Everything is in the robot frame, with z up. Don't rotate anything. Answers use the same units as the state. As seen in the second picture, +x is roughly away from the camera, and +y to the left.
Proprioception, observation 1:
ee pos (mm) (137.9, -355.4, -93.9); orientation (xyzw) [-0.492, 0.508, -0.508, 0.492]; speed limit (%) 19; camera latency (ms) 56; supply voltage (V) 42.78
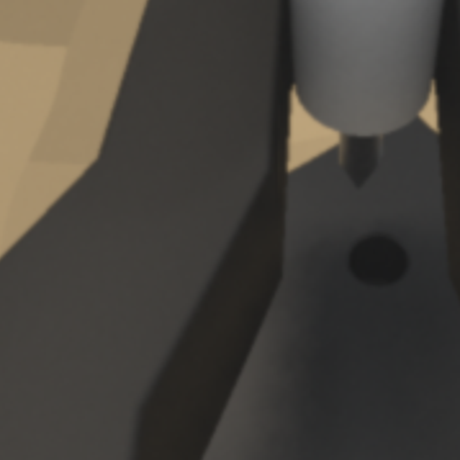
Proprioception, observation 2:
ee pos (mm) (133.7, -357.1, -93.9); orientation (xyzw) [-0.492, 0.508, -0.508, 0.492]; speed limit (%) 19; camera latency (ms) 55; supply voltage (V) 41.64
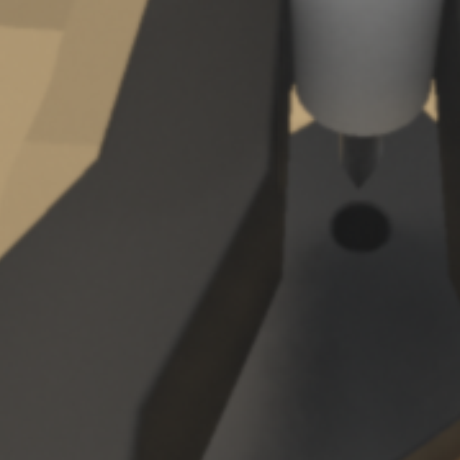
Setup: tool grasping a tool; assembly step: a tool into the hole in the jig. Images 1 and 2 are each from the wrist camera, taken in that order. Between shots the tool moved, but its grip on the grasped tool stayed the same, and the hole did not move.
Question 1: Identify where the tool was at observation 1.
(137.9, -355.4, -93.9)

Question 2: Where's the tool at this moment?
(133.7, -357.1, -93.9)
